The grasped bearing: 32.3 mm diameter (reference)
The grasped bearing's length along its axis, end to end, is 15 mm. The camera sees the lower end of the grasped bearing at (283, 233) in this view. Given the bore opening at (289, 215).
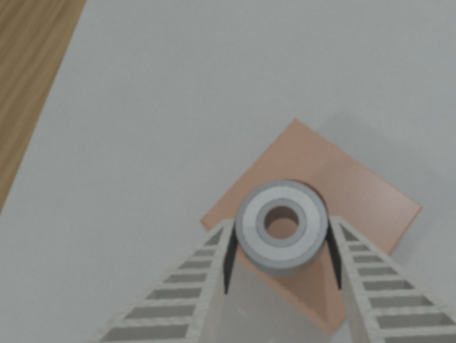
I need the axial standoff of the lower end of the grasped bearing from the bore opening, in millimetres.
14.9
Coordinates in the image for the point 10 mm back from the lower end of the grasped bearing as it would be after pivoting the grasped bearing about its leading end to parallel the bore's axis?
(282, 226)
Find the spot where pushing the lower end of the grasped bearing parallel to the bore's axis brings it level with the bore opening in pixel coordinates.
(284, 243)
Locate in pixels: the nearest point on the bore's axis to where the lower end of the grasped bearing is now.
(288, 203)
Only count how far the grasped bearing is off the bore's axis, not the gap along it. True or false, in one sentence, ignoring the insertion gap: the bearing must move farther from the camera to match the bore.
True, it must move farther from the camera.
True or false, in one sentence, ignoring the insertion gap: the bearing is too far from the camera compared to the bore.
False, it is not too far from the camera.
